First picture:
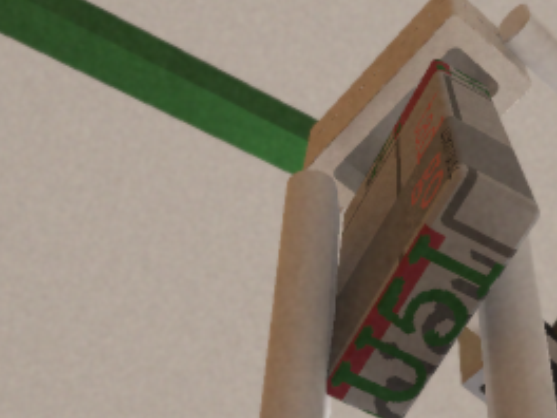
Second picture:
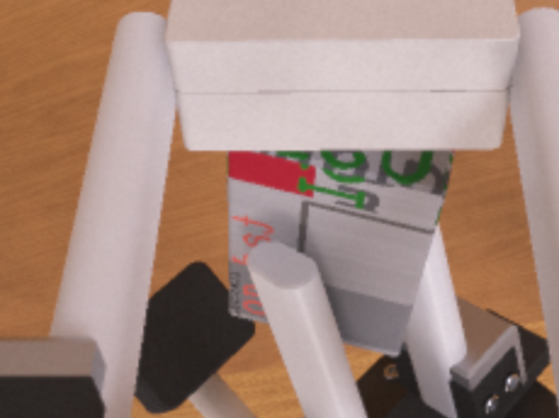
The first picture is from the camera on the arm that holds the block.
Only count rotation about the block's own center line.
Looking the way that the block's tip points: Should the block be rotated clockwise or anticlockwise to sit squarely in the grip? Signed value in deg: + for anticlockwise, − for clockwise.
30
